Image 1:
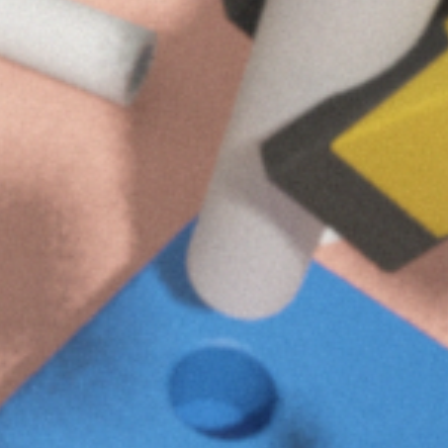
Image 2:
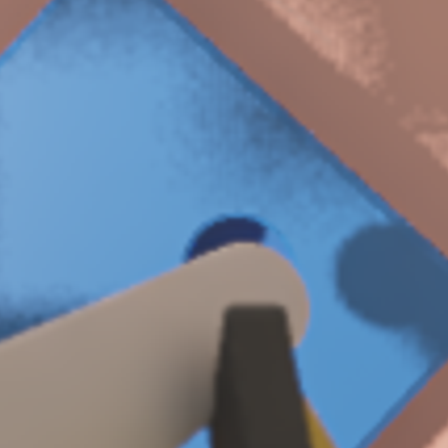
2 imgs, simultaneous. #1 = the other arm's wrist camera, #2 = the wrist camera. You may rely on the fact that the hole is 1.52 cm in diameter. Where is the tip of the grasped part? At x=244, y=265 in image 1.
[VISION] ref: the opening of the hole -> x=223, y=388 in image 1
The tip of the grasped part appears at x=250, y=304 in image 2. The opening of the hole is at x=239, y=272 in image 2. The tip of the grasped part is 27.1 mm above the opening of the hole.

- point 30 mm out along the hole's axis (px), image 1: x=249, y=265
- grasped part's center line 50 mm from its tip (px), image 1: x=314, y=89
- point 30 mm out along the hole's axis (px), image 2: x=233, y=308
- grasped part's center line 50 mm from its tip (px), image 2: x=105, y=394
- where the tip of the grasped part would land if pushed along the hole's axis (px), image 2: x=253, y=271
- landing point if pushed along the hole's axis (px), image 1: x=221, y=376
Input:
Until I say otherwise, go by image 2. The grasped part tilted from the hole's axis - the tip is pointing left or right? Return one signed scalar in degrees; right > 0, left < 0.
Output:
13
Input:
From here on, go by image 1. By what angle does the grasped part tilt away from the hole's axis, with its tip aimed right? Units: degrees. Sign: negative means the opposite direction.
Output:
-4
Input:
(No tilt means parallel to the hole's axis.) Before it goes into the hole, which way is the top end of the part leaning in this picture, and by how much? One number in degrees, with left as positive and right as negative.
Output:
-4°
